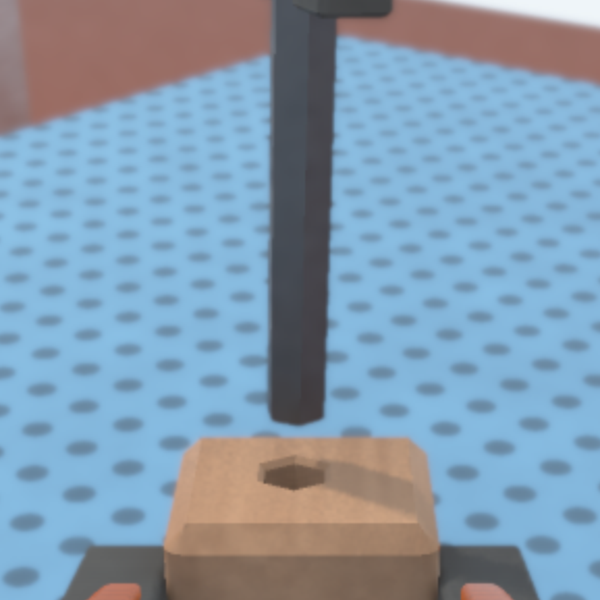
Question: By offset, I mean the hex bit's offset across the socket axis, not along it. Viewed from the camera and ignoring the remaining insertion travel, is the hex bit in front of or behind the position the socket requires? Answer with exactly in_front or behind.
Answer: behind

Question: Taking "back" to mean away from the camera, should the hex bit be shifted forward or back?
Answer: forward

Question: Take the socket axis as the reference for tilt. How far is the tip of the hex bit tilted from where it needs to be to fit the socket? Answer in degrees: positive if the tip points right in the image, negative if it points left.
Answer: -2°

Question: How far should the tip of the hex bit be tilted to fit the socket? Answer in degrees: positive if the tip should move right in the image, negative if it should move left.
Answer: +2°

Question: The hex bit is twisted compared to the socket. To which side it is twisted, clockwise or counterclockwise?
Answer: Counterclockwise

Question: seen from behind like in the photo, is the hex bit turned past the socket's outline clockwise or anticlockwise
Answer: anticlockwise
